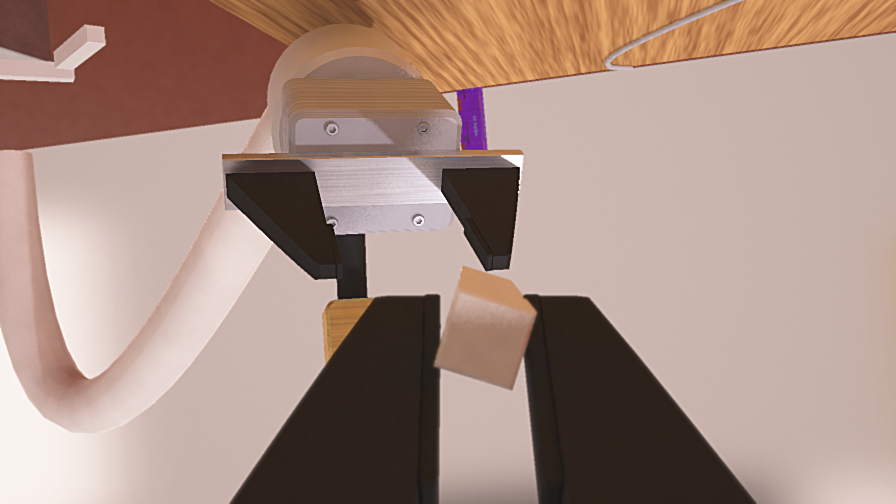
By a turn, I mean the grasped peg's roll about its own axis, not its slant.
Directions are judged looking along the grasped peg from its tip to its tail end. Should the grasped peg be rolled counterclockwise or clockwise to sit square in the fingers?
Clockwise
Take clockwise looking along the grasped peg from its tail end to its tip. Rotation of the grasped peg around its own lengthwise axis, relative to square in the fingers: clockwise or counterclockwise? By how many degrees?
17.0° clockwise
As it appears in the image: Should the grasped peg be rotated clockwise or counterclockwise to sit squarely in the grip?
Counterclockwise
